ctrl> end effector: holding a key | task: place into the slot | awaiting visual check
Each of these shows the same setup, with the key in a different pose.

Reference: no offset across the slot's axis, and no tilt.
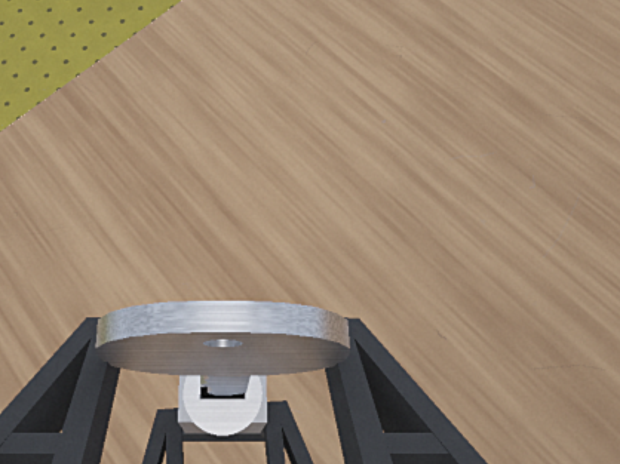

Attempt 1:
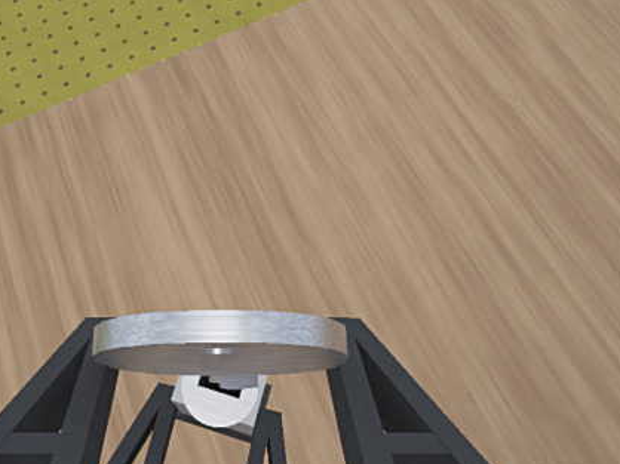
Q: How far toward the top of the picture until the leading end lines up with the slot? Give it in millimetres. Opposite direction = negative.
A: +0.5
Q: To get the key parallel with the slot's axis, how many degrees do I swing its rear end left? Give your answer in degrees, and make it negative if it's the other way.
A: -2
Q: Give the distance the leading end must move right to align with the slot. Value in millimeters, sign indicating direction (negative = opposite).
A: -2.8
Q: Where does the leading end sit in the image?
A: (235, 382)
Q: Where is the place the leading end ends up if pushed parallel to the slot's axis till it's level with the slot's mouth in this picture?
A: (235, 388)
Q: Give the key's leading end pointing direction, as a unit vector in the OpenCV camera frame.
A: [0.05, 0.40, 0.92]
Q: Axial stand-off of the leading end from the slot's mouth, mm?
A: Can't tell exactly from nearly end-on: probably 0 to 12 mm. A look from the side would help.

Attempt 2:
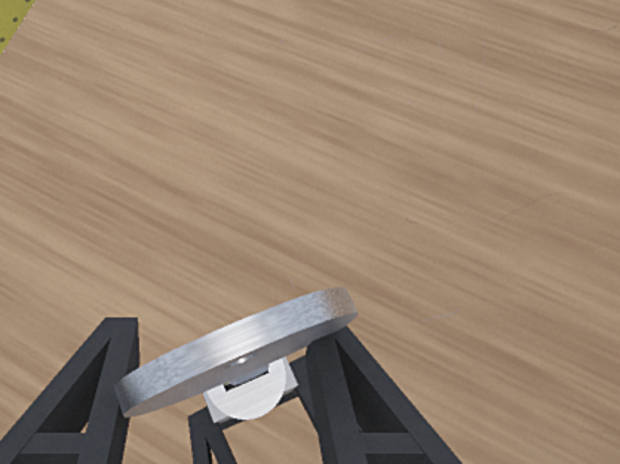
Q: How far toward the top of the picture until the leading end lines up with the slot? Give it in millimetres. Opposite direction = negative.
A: -0.1
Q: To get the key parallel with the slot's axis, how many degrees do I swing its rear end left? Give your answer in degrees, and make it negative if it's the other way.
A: 0
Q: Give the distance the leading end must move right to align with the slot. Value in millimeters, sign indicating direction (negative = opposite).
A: 0.0
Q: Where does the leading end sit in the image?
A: (244, 375)
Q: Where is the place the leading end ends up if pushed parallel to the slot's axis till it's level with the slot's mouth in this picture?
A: (244, 375)
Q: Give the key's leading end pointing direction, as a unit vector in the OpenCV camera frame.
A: [0.04, 0.35, 0.93]
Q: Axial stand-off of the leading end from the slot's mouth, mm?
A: Can't tell exactly from nearly end-on: probably 0 to 5 mm. A look from the side would help.

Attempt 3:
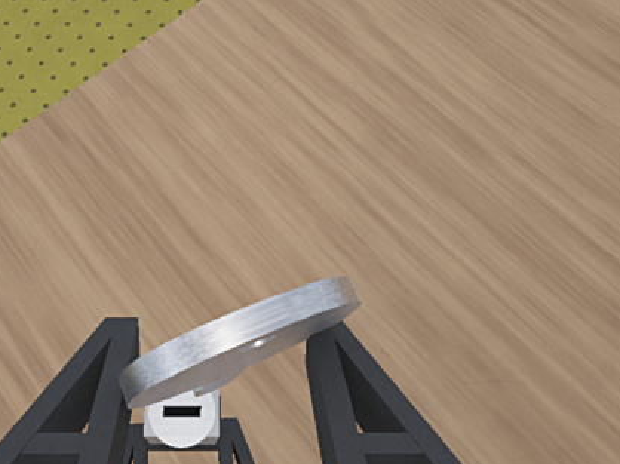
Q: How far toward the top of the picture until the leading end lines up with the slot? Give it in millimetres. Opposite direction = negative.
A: -0.8
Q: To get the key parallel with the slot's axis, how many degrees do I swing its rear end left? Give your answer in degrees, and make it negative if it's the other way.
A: +5
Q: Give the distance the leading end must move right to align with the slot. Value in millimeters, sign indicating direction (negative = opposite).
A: -4.0
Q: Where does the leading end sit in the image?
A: (204, 387)
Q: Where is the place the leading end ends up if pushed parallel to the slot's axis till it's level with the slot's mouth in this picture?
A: (202, 407)
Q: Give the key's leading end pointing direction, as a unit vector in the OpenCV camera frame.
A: [-0.13, 0.42, 0.90]
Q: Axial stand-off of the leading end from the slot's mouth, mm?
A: Can't tell exactly from nearly end-on: probably 19 to 35 mm. A look from the side would help.

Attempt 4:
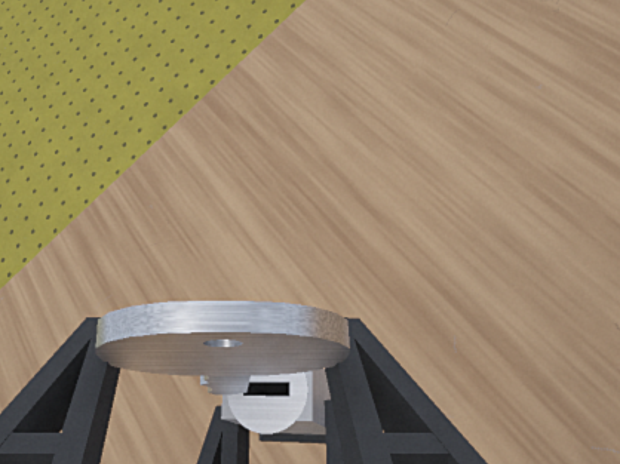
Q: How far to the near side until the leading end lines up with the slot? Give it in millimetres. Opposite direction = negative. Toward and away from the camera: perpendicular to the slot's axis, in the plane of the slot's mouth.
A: +6.7
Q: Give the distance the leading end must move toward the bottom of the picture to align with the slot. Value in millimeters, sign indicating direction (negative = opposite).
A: -2.9
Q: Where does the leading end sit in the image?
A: (222, 388)
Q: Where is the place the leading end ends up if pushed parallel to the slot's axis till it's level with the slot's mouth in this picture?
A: (224, 389)
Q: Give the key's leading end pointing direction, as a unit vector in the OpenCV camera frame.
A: [-0.01, 0.43, 0.90]
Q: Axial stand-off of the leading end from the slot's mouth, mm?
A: 0.7 mm

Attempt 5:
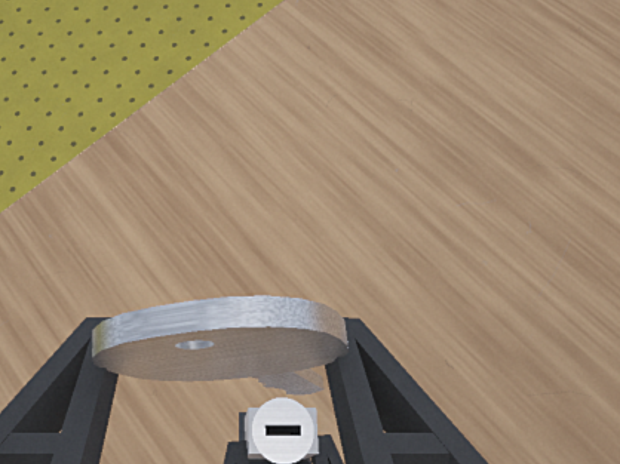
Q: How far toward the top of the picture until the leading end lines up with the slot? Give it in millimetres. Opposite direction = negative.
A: -3.2
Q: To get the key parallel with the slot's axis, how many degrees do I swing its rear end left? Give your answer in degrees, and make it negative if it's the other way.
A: -20
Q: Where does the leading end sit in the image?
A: (304, 388)
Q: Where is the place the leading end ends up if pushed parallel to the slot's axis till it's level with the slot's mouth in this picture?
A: (282, 414)
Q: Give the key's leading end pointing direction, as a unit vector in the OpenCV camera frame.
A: [0.34, 0.41, 0.85]
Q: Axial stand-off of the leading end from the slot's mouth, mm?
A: Can't tell exactly from nearly end-on: probably 32 to 49 mm. A look from the side would help.

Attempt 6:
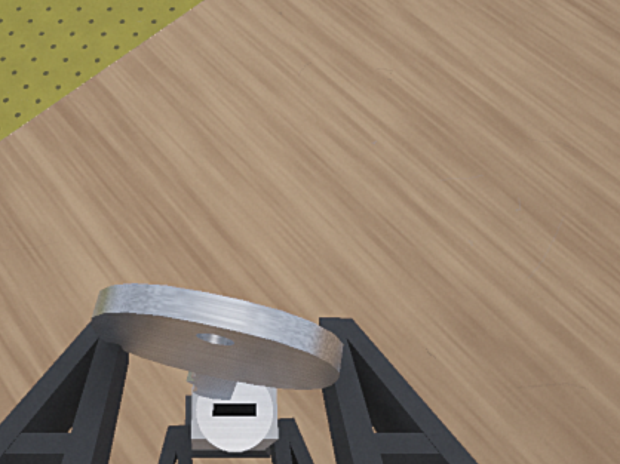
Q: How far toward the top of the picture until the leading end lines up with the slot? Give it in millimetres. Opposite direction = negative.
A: -1.7
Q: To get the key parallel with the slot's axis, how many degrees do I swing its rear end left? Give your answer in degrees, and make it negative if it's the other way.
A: 0
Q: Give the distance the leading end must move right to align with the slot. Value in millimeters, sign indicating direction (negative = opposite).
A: +4.9
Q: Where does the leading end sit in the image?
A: (208, 391)
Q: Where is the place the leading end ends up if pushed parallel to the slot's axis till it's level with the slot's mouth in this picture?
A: (206, 399)
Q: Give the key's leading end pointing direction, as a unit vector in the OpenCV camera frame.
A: [-0.05, 0.45, 0.89]
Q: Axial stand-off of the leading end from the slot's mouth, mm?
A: Can't tell exactly from nearly end-on: probably 0 to 14 mm. A look from the side would help.
